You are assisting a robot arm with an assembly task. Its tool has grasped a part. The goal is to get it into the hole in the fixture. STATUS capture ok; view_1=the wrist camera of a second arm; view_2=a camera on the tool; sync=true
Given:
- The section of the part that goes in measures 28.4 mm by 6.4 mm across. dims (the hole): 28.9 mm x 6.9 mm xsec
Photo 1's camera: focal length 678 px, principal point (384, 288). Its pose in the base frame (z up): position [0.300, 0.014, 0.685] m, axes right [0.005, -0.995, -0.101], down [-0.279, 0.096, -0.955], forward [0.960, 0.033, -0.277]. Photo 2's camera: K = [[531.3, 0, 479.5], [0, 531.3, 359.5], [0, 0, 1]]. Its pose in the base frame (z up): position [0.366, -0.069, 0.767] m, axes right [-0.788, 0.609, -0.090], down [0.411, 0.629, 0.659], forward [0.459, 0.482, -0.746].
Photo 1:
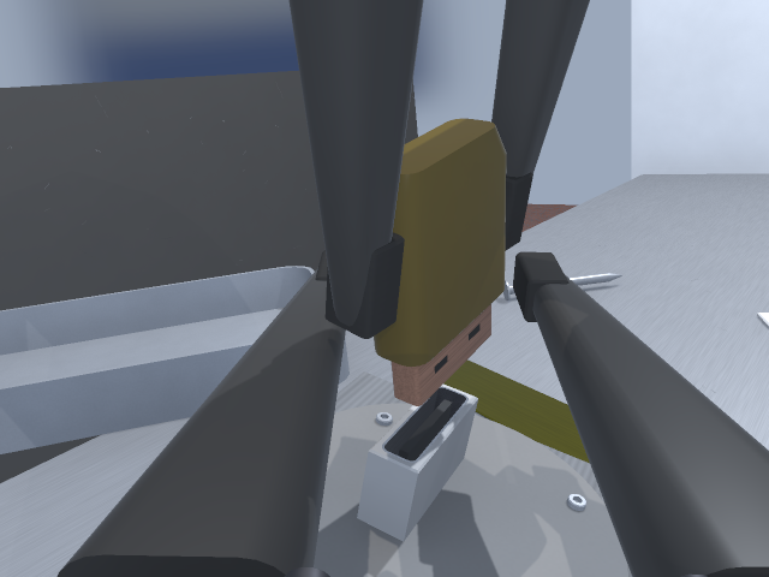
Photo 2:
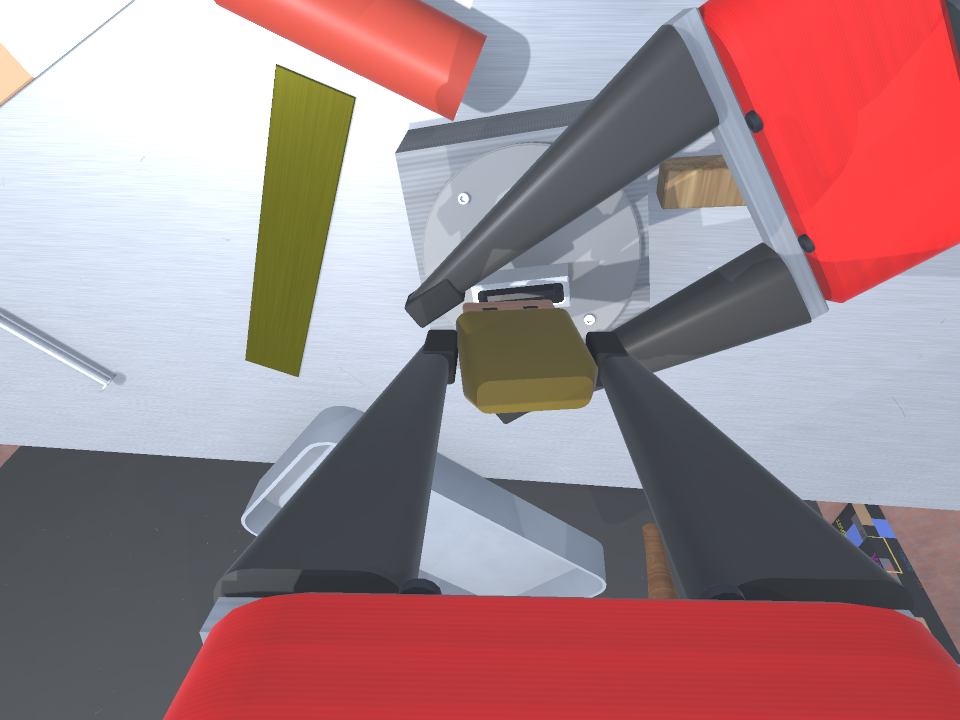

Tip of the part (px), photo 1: (445, 363)
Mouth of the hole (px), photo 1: (428, 421)
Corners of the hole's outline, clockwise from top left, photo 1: (440, 386), (468, 397), (413, 463), (381, 448)
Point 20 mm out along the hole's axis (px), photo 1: (446, 336)
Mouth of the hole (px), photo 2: (520, 296)
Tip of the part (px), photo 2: (507, 310)
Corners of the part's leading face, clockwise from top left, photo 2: (462, 302), (552, 299), (550, 317), (462, 320)
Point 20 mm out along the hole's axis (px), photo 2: (515, 317)
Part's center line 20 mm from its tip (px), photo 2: (517, 341)
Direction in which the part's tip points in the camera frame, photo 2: [-0.10, -0.52, 0.85]
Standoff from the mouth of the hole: 12.3 mm
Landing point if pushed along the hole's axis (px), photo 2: (510, 297)
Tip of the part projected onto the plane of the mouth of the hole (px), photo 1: (434, 414)
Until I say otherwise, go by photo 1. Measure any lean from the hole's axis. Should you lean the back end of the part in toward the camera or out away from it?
away
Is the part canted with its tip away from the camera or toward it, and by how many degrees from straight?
Tip away from the camera, 10°
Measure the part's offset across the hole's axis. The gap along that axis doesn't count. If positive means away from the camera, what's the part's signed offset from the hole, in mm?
+3.1 mm
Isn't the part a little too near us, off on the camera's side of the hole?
No
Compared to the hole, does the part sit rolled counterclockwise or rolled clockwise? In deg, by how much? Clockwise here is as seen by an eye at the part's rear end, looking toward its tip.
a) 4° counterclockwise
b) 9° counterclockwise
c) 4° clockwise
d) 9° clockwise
d
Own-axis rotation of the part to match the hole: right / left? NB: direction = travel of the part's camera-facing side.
Right
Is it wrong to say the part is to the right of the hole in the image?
No
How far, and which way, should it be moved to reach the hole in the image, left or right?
1.0 mm left
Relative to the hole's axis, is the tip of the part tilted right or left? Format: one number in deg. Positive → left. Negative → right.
-12
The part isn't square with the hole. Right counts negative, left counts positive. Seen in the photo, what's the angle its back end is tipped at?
12°
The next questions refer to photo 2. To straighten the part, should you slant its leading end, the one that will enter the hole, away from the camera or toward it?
away
